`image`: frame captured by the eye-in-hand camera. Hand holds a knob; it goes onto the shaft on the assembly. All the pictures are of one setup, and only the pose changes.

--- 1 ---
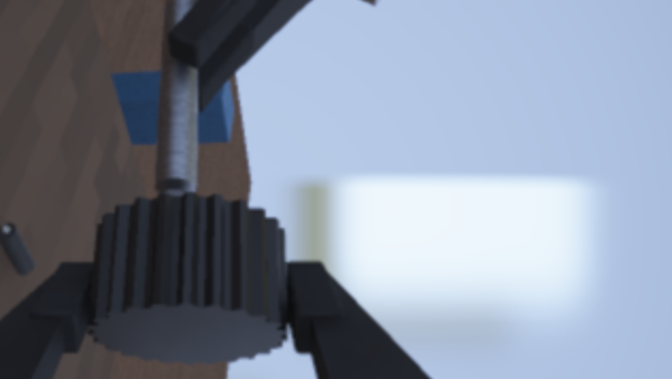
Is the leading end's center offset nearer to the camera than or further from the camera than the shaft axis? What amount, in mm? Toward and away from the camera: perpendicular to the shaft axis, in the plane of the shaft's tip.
Nearer, 3.2 mm
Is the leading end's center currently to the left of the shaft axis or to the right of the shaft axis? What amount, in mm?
Right, 3.2 mm
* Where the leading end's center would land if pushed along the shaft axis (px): (191, 187)
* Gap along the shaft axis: 10.6 mm

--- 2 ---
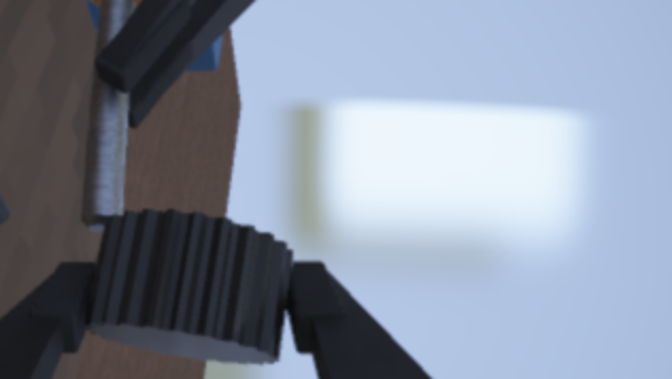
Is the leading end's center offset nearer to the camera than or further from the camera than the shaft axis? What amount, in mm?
Nearer, 8.9 mm
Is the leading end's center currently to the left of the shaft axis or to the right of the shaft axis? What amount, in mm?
Right, 18.6 mm
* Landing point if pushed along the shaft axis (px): (198, 217)
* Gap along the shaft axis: 4.9 mm

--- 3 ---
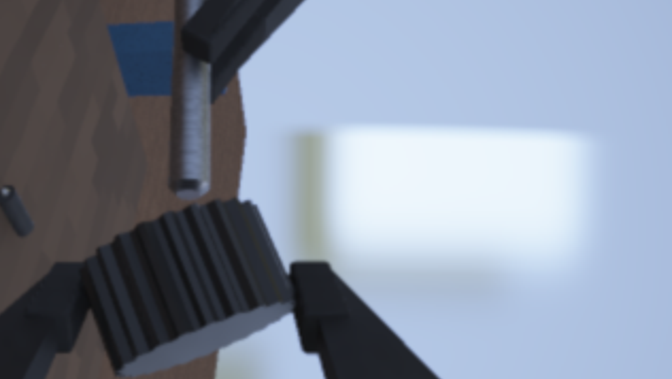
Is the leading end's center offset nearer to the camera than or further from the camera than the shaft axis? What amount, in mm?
Nearer, 4.8 mm
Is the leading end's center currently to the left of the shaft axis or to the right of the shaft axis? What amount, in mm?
Left, 3.5 mm
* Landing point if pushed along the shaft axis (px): (171, 184)
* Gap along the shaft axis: 12.0 mm

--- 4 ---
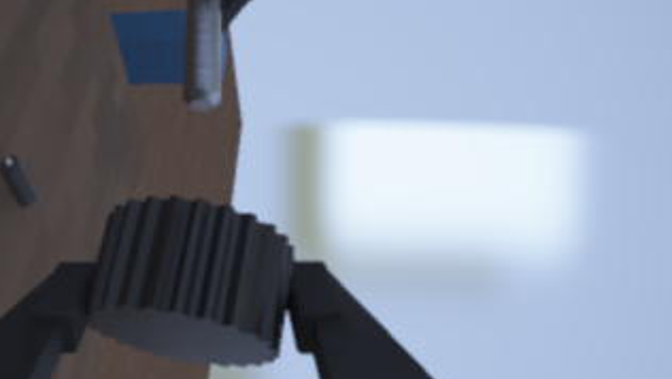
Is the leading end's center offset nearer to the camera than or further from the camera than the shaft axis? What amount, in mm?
Nearer, 7.9 mm
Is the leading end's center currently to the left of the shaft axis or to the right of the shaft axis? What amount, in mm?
Left, 0.1 mm
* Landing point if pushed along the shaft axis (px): (201, 85)
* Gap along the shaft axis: 33.2 mm

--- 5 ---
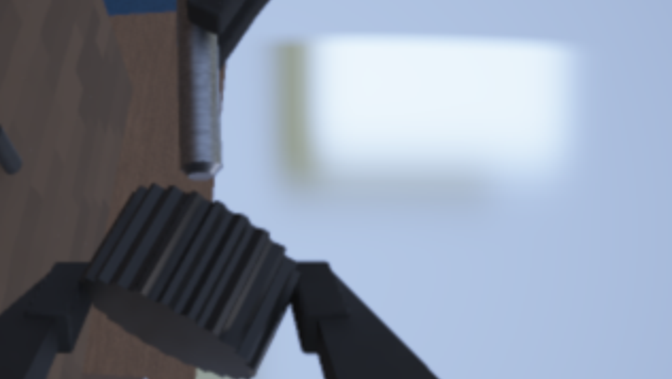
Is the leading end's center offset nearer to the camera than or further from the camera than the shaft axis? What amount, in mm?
Nearer, 0.2 mm
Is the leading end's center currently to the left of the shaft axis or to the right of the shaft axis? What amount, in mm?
Right, 1.7 mm
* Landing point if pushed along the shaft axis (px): (210, 175)
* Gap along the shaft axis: 12.9 mm

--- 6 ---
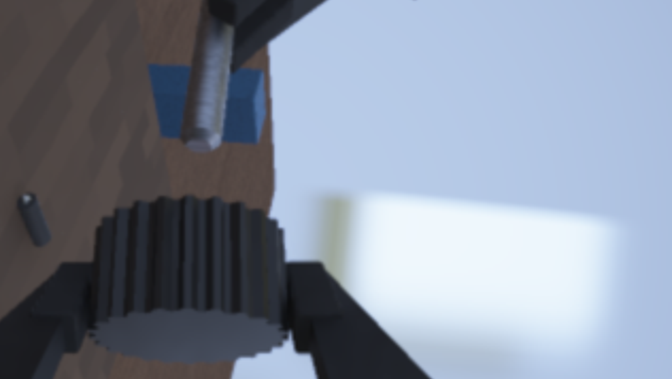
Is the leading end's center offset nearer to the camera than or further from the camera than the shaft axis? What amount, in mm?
Further, 1.6 mm
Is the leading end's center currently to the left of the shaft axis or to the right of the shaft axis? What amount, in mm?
Right, 0.5 mm
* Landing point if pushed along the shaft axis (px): (201, 150)
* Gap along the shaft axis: 19.2 mm

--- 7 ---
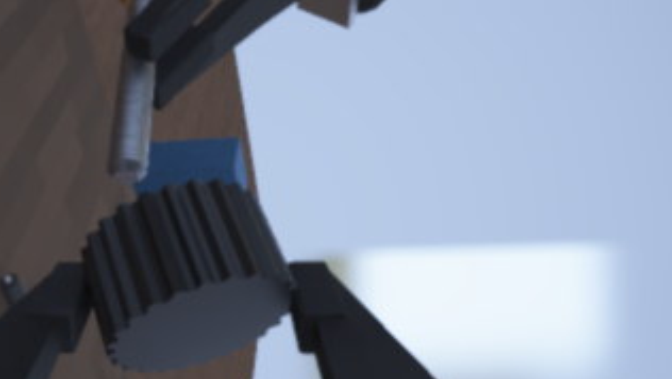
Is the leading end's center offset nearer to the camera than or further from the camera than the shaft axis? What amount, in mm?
Nearer, 3.4 mm
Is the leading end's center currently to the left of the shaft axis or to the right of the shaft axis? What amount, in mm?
Right, 9.6 mm
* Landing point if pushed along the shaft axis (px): (174, 170)
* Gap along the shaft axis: 15.6 mm
